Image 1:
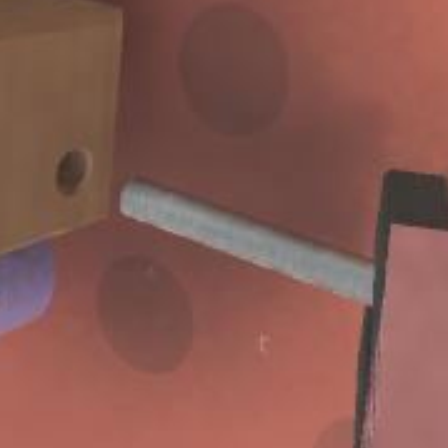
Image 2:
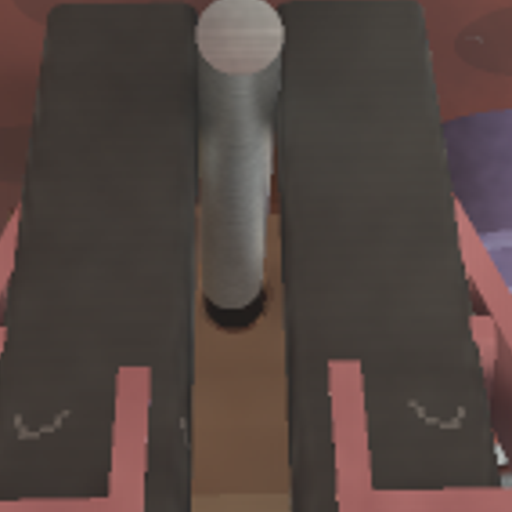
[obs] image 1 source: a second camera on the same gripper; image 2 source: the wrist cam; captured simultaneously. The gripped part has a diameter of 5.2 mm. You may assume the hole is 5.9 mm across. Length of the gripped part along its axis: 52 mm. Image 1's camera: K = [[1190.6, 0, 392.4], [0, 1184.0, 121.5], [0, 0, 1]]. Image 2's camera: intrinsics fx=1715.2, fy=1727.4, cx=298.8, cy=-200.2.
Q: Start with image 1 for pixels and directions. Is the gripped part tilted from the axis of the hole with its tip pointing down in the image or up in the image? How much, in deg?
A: 1 degree up
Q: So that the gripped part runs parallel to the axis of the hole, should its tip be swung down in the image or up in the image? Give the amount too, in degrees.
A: 1 degree down
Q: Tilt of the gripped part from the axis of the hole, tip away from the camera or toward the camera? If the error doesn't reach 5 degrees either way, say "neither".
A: neither
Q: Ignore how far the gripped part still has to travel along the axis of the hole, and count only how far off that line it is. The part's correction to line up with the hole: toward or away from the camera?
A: Away
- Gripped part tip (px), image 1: (133, 196)
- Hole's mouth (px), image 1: (74, 171)
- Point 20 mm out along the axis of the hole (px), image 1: (193, 211)
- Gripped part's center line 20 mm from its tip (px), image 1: (260, 242)
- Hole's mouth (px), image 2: (234, 295)
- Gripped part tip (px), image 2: (231, 278)
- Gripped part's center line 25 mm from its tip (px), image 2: (234, 182)
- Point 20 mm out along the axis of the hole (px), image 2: (233, 228)
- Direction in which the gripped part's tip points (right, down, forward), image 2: [-0.04, 0.52, 0.85]
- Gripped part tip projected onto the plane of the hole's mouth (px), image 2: (232, 315)
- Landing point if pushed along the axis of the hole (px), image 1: (65, 173)
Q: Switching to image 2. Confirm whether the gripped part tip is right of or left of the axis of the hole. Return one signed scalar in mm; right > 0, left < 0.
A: 0
